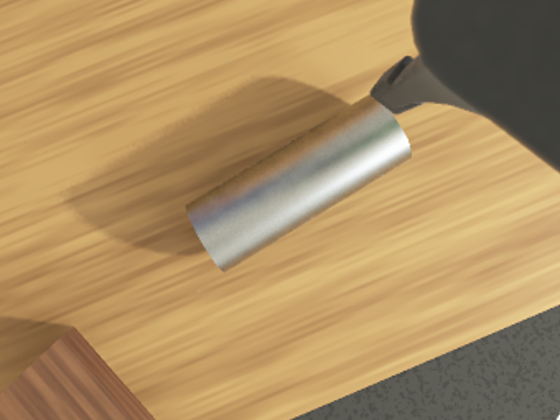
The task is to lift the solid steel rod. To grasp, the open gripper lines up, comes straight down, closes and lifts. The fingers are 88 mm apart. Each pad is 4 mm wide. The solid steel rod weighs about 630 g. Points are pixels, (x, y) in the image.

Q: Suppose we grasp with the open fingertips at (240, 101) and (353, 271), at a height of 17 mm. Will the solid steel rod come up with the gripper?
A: Yes.
